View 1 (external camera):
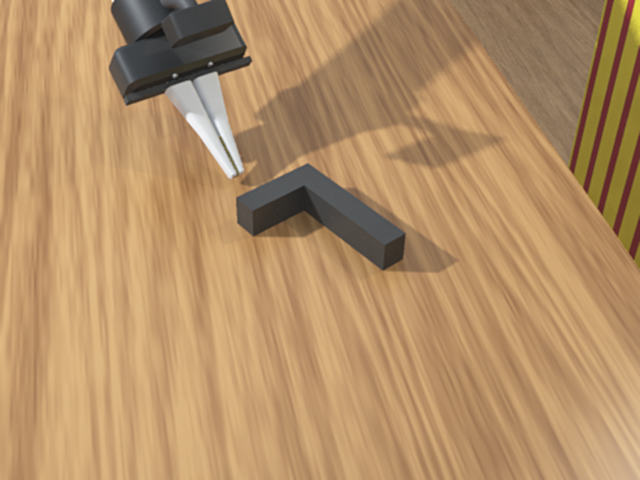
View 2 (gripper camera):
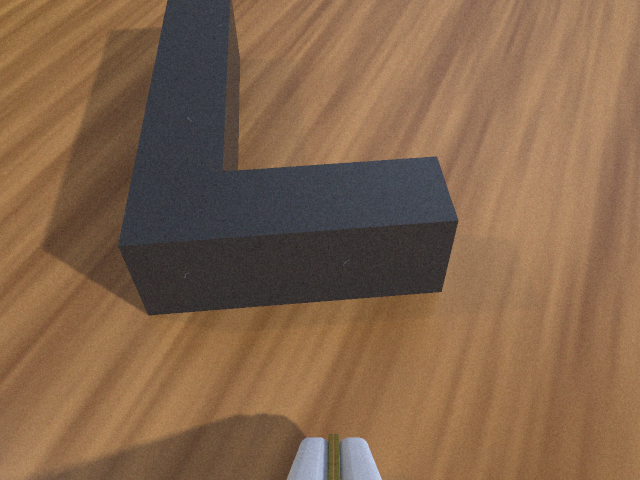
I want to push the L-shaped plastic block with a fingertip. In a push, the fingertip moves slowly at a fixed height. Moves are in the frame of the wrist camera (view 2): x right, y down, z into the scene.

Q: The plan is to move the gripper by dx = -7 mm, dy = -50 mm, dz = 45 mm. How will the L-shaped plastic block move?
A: It slides, and turns counterclockwise by about 10° (seen from above).

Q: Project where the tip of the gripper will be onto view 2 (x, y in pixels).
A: (305, 210)

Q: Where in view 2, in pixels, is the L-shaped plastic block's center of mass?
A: (233, 154)
